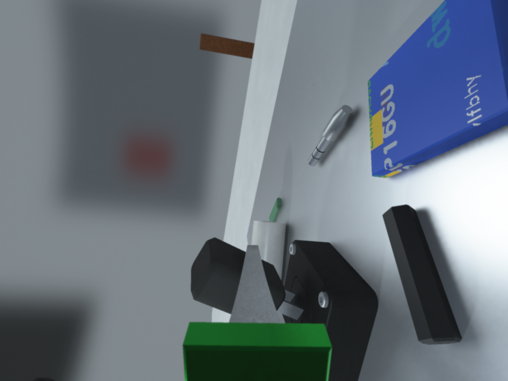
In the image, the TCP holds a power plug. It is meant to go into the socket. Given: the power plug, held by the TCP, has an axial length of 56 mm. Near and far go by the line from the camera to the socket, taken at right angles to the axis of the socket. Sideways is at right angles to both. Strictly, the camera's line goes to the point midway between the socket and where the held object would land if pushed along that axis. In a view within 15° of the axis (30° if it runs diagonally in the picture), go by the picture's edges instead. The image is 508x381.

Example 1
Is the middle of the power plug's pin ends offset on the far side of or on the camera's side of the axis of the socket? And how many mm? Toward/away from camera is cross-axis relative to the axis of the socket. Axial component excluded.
0.7 mm to the camera's side
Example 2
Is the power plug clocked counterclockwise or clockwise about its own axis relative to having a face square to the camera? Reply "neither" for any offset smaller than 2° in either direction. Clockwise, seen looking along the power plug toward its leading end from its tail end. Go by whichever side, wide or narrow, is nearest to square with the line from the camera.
Clockwise
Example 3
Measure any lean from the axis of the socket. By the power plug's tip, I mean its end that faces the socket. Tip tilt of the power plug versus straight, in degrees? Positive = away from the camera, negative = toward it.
+17°
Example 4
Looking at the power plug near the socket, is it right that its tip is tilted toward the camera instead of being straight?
No
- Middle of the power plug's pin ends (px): (296, 306)
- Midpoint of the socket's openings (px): (298, 308)
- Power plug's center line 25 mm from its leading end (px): (255, 288)
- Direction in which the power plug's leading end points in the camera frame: [0.83, 0.46, 0.30]
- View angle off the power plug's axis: 56°
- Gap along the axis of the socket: 1.6 mm
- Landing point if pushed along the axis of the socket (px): (299, 306)
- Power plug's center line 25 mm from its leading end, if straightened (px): (248, 304)
